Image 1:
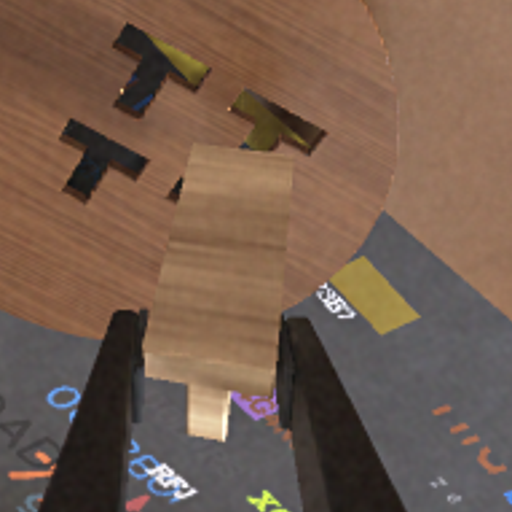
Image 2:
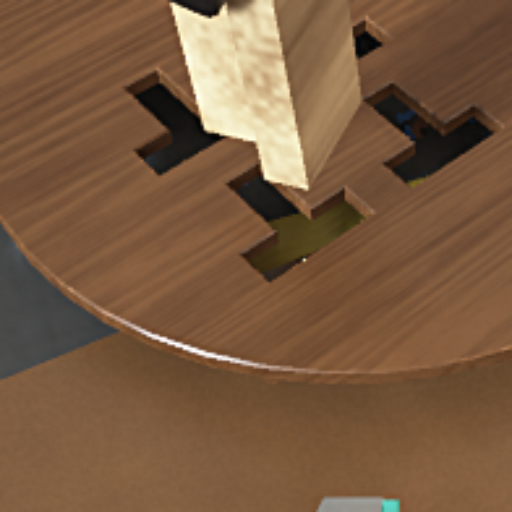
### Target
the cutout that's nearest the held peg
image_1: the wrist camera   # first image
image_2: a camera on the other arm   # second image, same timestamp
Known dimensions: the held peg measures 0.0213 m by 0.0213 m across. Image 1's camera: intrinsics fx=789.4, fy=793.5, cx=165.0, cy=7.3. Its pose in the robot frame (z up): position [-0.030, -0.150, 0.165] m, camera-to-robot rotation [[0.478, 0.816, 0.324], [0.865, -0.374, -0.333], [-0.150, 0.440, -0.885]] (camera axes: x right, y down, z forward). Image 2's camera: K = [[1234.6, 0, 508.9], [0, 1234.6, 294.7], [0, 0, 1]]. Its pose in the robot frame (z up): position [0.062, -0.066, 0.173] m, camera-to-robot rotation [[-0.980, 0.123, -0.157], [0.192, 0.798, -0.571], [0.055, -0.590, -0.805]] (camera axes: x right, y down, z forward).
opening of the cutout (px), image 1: (261, 143)
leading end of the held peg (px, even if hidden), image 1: (241, 185)
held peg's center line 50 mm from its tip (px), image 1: (206, 398)
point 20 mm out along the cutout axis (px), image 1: (257, 200)
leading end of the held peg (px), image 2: (275, 132)
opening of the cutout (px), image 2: (281, 208)
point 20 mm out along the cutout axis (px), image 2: (269, 124)
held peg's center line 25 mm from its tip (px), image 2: (248, 4)
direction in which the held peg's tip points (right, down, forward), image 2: [0.01, 0.64, 0.76]
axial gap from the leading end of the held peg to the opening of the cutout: 14.0 mm
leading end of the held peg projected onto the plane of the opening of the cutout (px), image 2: (283, 190)
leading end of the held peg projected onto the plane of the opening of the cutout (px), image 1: (245, 146)
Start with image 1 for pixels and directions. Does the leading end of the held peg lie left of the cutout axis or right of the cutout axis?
left
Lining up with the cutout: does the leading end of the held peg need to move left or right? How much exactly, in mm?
right, 3.6 mm
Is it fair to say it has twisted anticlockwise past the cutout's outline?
Yes
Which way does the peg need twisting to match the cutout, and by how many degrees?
Clockwise, 28°
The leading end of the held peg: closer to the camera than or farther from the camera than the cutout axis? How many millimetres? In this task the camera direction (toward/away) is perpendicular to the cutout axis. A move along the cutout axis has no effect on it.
farther, 1.4 mm
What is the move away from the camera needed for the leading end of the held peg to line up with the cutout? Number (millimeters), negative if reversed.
-1.4
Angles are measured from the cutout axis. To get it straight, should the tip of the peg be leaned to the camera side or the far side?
Lean it 5° to the far side.
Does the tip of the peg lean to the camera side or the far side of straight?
It leans to the camera side, by 5°.
